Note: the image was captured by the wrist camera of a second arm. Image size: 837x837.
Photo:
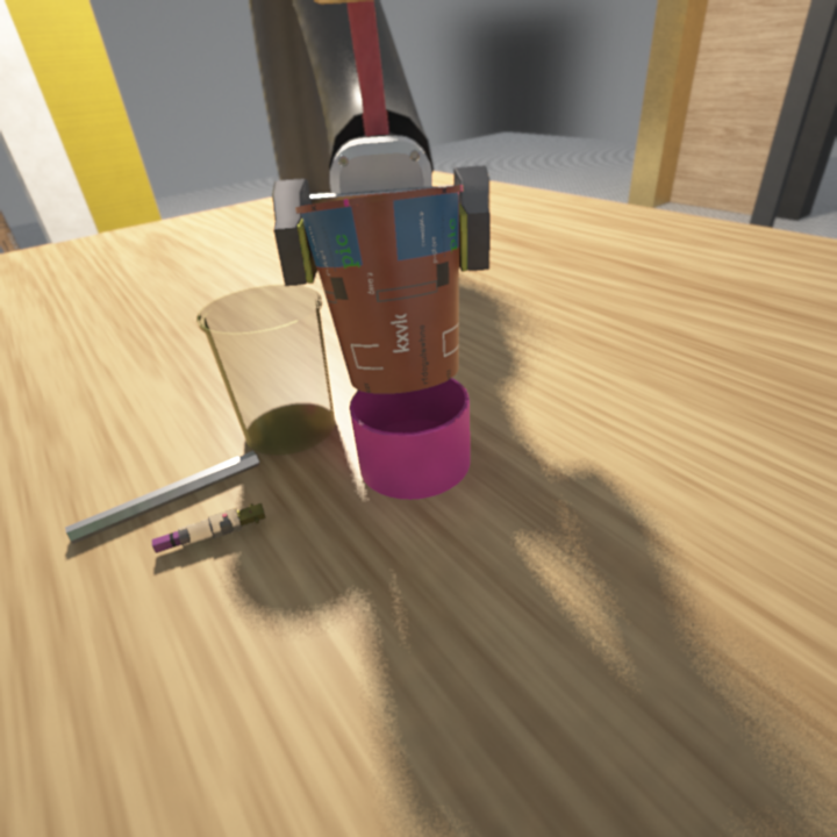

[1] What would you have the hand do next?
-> Swing the grasped cup's rear end 2° right and 13° towards the camera, pivoting on its tip. Shift the grasped cup 2.0 mm away from the camera. Then push it straight in.
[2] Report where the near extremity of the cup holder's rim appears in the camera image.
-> (412, 432)
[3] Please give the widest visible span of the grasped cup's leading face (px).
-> 108 px
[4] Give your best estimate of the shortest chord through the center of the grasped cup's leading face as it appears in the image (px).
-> 32 px
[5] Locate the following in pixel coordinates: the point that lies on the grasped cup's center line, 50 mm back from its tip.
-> (385, 243)
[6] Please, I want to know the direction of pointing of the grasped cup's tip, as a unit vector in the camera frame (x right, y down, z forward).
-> [0.12, 0.92, 0.37]
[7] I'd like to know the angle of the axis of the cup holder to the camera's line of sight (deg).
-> 57°
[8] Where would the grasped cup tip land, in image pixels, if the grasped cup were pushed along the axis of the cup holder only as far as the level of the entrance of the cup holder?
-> (407, 402)
